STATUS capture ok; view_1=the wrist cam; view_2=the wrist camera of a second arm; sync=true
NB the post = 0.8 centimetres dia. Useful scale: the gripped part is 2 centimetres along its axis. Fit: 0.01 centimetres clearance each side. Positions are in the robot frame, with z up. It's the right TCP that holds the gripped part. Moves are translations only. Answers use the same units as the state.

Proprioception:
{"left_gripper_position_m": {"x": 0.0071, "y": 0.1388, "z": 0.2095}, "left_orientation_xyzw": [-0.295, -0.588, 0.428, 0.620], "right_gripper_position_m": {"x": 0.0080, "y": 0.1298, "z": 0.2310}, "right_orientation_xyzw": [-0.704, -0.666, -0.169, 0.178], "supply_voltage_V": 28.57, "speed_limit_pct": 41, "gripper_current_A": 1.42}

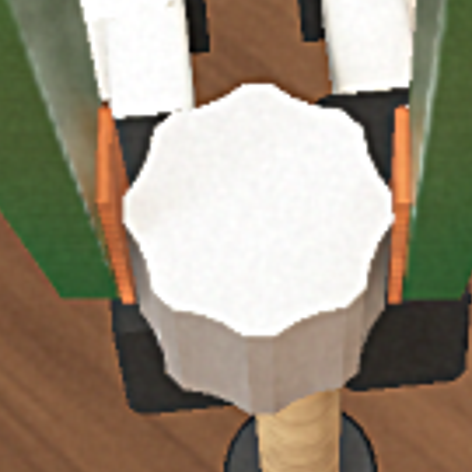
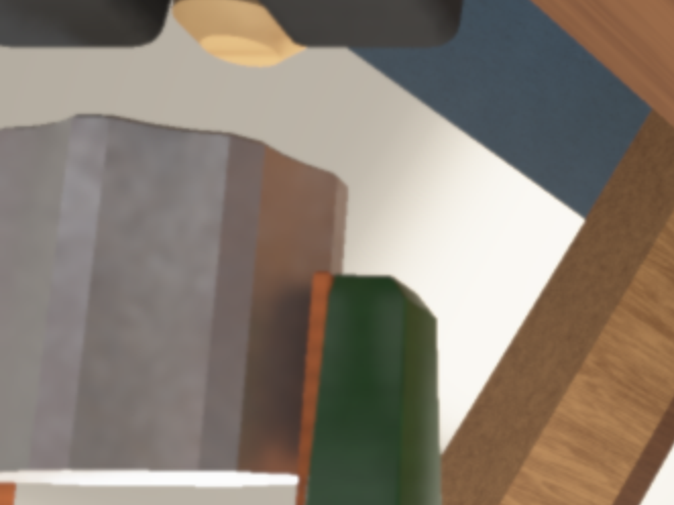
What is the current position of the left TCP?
{"x": 0.0071, "y": 0.1388, "z": 0.2095}
